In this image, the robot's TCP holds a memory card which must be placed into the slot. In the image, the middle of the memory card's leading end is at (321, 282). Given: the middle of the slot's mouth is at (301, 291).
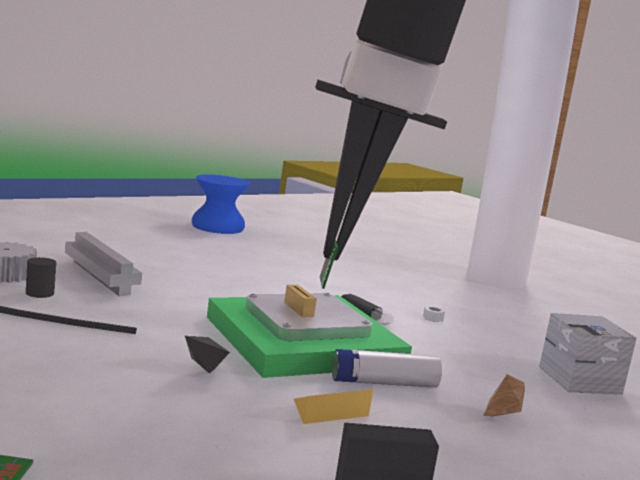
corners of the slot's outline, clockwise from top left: (292, 286), (295, 286), (310, 296), (307, 297)
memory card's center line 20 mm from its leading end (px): (330, 257)
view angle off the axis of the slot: 73 degrees
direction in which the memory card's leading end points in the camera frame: [-0.30, 0.92, 0.27]
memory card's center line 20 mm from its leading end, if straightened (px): (325, 256)
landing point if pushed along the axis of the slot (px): (320, 293)
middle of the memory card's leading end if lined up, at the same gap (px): (302, 280)
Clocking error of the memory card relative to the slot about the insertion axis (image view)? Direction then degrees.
CW 22 deg
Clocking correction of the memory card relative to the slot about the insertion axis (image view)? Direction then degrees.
CCW 22 deg
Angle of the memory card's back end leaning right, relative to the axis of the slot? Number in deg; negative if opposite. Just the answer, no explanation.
10
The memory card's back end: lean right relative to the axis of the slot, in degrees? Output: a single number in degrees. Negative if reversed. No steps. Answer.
10
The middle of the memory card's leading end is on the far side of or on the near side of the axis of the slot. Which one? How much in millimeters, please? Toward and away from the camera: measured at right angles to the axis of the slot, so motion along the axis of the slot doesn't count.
Can't tell exactly from this view: somewhere between 4.0 mm to the near side and 7.0 mm to the far side. I'd look again from closer, or from another side.
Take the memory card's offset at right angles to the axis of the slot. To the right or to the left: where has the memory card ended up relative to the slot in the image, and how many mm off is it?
To the right, 13.7 mm
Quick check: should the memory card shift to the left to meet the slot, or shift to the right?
It should shift to the left.
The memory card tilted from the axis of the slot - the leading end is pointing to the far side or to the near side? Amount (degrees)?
3 degrees to the far side
